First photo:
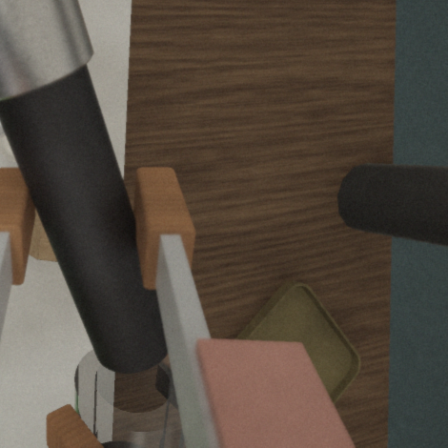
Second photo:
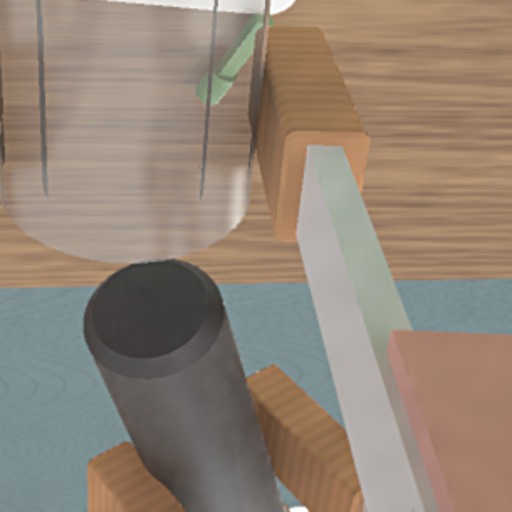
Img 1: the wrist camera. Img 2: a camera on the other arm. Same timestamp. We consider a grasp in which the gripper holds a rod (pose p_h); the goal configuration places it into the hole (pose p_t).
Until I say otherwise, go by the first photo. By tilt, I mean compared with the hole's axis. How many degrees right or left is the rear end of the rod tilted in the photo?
18° left.

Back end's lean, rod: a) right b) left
b

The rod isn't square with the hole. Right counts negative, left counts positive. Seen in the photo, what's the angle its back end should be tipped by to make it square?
-18°

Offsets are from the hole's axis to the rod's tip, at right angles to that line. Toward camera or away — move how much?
6.1 mm away from the camera.
